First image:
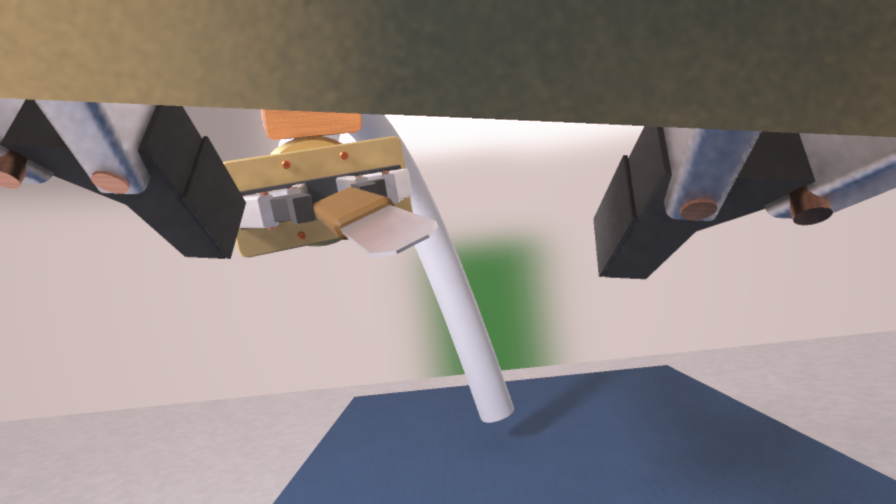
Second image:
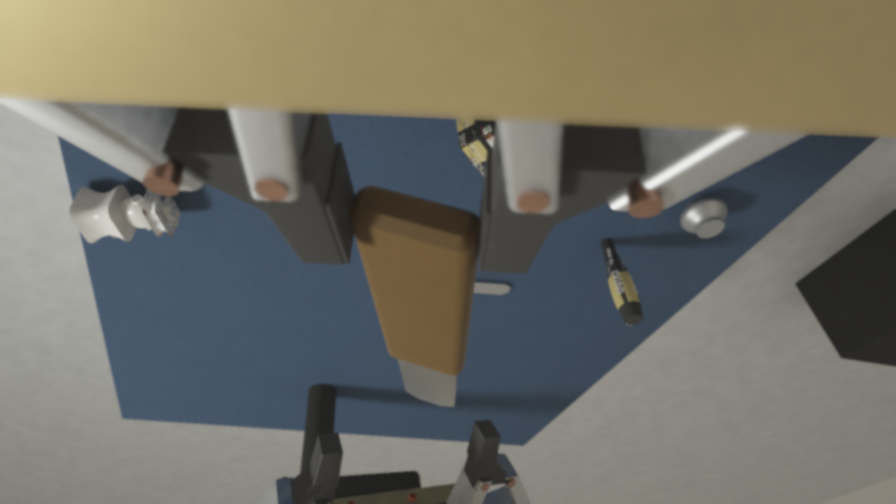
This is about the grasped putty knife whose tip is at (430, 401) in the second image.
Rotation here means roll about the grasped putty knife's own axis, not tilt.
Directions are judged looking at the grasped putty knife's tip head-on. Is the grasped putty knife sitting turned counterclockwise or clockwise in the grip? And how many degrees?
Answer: Counterclockwise, 15°
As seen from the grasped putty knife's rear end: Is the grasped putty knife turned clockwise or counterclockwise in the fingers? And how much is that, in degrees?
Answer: Clockwise, 15°
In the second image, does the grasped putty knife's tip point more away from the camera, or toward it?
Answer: Away
